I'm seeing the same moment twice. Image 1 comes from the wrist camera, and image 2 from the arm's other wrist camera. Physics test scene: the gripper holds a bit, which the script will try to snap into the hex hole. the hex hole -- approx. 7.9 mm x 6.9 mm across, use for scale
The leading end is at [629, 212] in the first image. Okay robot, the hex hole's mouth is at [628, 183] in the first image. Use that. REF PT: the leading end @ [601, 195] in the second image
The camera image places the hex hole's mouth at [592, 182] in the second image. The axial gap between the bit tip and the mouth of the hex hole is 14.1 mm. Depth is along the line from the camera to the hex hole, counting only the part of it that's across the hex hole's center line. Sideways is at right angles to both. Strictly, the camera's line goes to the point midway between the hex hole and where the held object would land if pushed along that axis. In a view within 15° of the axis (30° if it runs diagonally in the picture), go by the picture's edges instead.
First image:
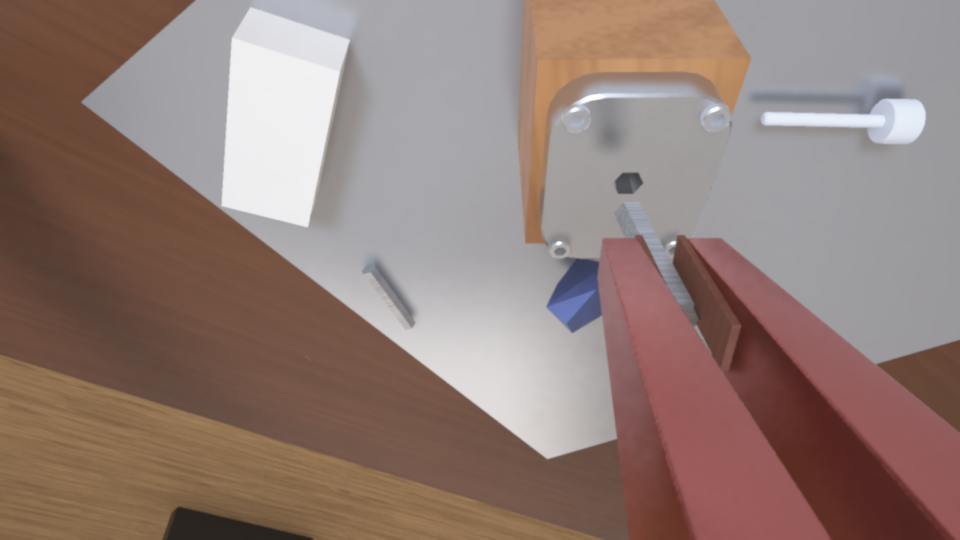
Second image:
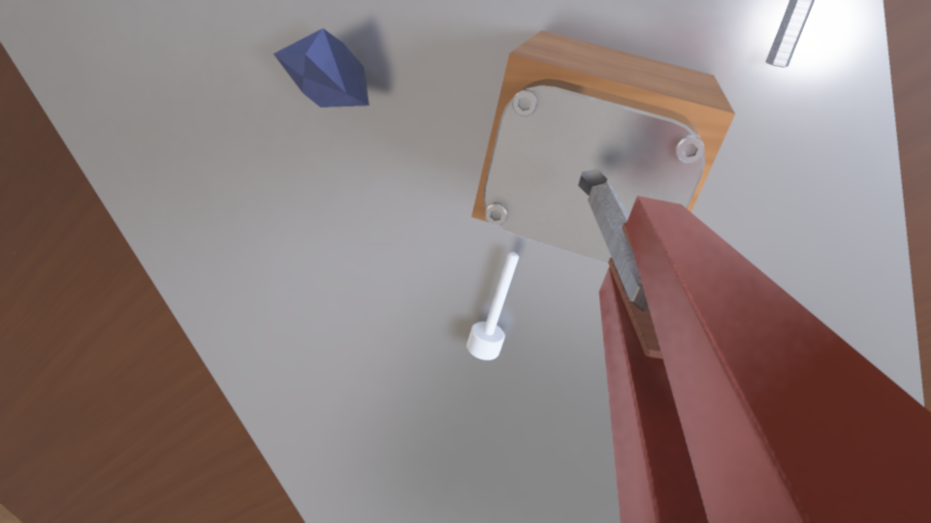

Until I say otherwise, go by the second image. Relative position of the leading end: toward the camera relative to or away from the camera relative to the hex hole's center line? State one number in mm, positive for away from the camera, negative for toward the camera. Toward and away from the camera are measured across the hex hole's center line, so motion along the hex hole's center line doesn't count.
-2.3

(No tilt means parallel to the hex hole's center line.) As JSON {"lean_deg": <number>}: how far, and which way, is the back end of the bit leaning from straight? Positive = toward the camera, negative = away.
{"lean_deg": -2}

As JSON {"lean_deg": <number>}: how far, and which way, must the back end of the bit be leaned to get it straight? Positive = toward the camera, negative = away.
{"lean_deg": 2}

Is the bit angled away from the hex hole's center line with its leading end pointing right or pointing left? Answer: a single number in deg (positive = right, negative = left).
-16

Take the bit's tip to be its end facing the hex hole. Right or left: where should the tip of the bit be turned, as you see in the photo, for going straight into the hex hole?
right

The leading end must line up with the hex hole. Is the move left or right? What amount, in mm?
left, 2.9 mm

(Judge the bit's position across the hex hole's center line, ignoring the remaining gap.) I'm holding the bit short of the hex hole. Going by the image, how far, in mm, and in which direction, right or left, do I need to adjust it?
2.9 mm, left
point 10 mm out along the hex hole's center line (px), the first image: [635, 209]
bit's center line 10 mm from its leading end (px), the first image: [638, 232]
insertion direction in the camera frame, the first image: [0.00, -0.73, 0.68]
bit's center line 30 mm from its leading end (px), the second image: [632, 259]
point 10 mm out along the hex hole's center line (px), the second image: [589, 195]
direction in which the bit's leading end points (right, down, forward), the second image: [0.00, -0.52, 0.86]
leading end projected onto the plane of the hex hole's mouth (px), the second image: [605, 176]
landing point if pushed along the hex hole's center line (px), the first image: [619, 175]
